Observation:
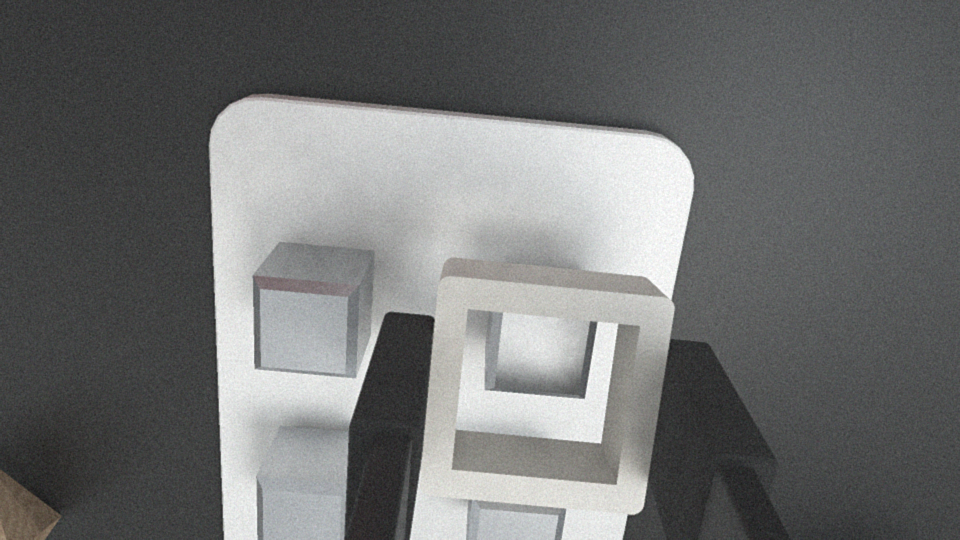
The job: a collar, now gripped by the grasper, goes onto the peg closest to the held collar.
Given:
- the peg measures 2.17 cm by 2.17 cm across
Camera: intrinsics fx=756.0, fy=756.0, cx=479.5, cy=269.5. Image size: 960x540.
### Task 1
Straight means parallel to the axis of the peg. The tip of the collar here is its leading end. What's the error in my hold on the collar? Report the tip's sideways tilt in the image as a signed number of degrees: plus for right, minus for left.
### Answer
-2°
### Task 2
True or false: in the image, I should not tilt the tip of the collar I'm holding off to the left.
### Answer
True
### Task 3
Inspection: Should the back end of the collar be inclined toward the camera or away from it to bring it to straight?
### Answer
The back end should be inclined 10° away from the camera.
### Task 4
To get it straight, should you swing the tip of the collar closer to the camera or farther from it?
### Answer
closer
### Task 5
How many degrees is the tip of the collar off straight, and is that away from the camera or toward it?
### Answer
10°, away from the camera
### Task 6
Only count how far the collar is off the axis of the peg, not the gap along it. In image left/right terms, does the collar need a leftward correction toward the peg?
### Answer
No
